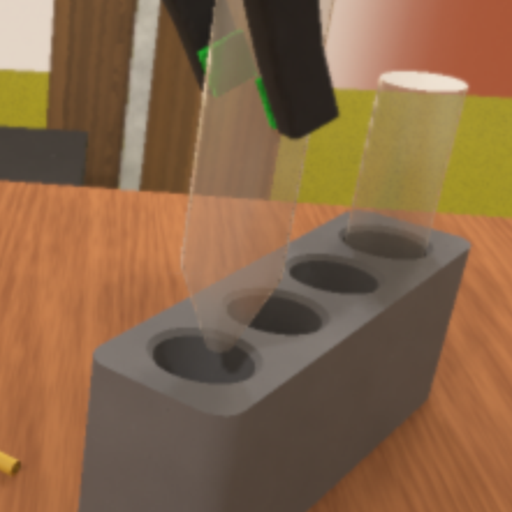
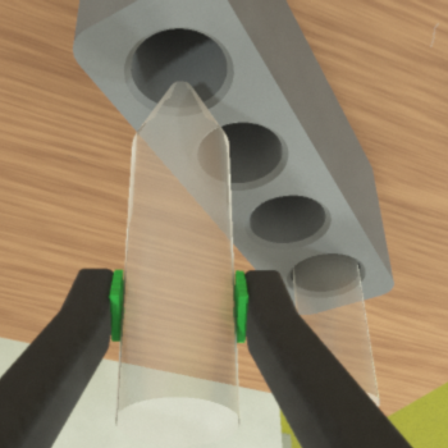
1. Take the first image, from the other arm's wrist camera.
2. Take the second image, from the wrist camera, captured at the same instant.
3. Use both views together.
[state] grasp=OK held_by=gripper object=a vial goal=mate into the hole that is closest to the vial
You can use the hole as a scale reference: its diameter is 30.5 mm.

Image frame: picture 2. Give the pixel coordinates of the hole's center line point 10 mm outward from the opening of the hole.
(178, 96)
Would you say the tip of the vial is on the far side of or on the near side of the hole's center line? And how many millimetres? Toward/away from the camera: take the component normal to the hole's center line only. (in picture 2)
5 mm to the far side
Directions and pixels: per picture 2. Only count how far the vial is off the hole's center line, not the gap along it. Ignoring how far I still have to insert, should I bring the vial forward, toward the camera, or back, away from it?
I should bring it forward.
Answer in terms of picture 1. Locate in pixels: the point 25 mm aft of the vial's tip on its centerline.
(230, 272)
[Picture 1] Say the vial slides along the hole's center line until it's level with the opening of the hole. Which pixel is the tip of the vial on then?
(217, 351)
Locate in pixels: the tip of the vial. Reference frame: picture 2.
(181, 90)
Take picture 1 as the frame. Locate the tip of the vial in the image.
(218, 346)
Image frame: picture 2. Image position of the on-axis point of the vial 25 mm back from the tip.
(180, 146)
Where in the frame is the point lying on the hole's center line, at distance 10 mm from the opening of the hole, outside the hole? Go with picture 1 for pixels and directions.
(208, 325)
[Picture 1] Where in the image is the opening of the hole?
(204, 354)
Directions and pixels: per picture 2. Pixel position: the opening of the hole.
(178, 74)
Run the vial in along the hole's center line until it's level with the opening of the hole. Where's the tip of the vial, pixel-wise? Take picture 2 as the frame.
(181, 86)
